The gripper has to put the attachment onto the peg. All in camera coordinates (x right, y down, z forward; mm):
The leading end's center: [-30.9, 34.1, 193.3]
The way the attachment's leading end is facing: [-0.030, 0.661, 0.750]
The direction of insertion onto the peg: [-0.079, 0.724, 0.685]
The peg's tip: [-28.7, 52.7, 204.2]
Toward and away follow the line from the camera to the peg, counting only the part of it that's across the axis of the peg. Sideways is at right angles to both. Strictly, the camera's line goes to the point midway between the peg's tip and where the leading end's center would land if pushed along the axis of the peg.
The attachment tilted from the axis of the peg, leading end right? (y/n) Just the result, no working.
yes

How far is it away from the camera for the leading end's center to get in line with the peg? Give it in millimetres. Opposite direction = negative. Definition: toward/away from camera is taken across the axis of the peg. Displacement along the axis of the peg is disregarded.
-5.3

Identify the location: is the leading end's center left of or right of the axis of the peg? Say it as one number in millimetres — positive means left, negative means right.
3.1

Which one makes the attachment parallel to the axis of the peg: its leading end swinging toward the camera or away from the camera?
toward
